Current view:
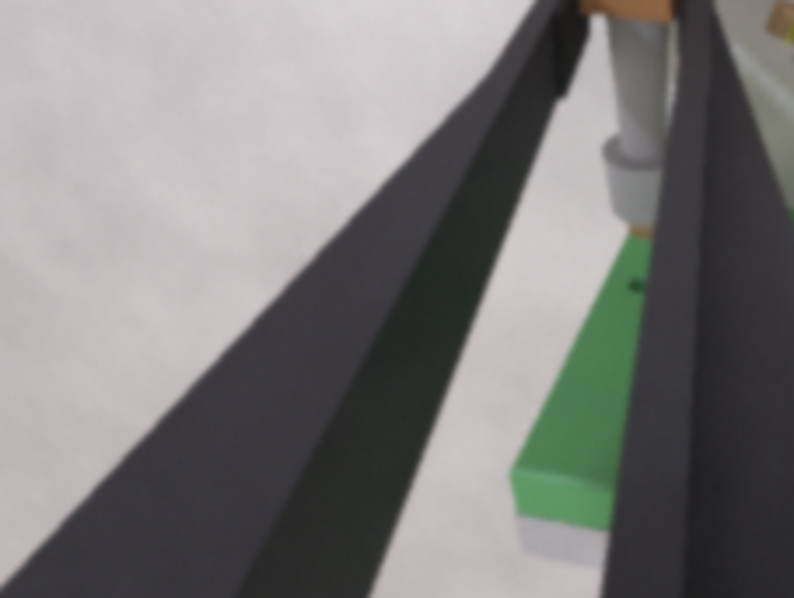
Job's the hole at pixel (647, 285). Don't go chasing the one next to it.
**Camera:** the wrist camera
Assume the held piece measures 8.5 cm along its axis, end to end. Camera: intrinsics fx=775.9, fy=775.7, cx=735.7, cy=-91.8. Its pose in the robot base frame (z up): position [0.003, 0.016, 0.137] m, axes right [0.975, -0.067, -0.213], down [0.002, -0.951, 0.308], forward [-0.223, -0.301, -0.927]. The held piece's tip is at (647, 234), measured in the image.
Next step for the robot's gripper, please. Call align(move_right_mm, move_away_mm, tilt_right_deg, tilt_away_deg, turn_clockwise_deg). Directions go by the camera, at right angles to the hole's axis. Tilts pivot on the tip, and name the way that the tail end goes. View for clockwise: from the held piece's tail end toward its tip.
align(-1.1, -7.7, -4, 1, 0)

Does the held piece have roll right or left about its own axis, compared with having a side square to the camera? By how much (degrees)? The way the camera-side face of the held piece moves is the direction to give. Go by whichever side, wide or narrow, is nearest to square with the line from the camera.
Hard to tell from this view: somewhere between 37° left and 5° left. A closer look or another angle would help.

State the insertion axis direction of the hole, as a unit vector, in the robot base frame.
[0.00, -1.00, 0.00]

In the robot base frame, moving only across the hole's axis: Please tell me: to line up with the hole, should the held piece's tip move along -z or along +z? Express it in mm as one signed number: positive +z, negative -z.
+7.5

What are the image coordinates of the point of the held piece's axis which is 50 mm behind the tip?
(637, 16)

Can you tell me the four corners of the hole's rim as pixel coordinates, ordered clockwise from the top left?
(632, 277), (667, 281), (662, 293), (627, 289)

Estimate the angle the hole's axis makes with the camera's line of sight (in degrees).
47°

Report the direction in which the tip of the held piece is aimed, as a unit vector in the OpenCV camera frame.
[0.00, 0.95, 0.31]

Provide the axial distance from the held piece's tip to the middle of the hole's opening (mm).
5.8 mm

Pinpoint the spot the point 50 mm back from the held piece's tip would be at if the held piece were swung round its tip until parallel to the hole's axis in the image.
(620, 15)

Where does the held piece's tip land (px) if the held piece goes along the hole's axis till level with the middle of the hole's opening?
(649, 257)

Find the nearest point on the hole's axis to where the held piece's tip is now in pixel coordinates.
(644, 261)

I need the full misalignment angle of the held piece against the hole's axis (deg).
4°
